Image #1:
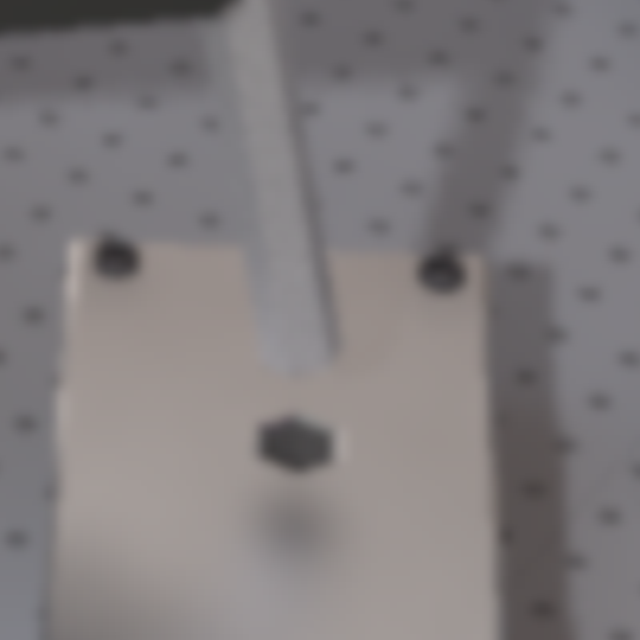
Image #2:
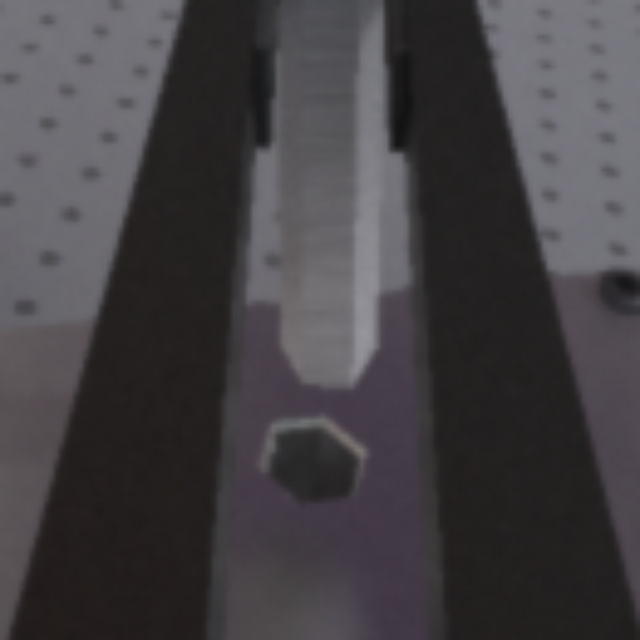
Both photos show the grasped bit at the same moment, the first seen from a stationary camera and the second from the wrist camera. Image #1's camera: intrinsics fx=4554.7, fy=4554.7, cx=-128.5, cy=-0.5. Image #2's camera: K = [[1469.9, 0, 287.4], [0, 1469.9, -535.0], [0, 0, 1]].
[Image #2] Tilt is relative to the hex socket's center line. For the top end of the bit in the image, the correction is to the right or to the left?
right
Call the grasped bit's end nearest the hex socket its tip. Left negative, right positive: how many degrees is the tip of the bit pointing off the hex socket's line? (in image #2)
5.6°
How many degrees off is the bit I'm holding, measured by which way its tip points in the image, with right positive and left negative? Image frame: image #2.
5.6°
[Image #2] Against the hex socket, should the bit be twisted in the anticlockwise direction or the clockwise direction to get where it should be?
anticlockwise
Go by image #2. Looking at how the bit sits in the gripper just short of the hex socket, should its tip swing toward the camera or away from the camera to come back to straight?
Its tip should swing 15.3° toward the camera.
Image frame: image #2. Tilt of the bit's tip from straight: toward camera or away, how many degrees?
Away, 15.3°
